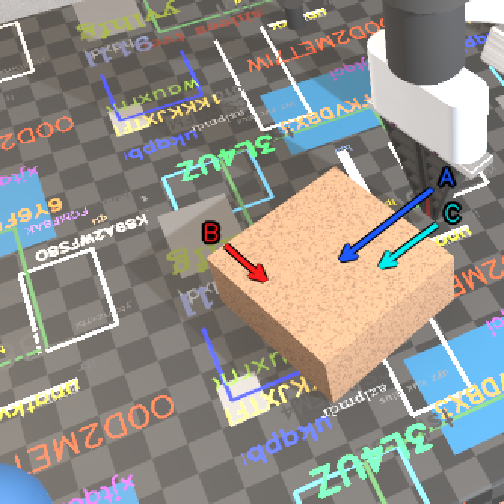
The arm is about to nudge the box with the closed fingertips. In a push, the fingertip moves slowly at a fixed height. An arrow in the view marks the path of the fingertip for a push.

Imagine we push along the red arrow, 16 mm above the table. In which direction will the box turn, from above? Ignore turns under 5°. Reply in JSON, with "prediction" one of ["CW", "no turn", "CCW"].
{"prediction": "CCW"}
